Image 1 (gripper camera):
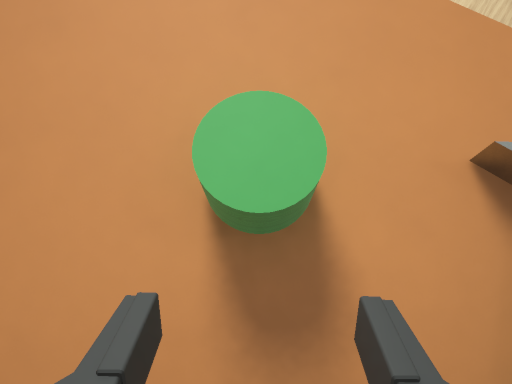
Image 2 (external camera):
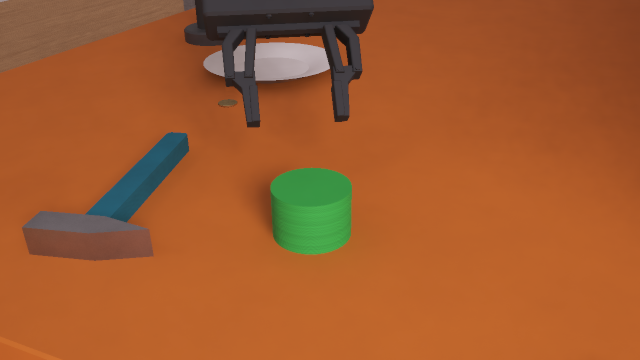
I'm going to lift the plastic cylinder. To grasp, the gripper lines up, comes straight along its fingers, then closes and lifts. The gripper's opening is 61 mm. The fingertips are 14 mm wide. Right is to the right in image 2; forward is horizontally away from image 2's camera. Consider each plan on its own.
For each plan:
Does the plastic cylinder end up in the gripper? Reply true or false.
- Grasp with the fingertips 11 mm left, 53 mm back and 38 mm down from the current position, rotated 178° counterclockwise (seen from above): false
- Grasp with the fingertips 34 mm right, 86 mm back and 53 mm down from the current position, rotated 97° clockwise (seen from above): false
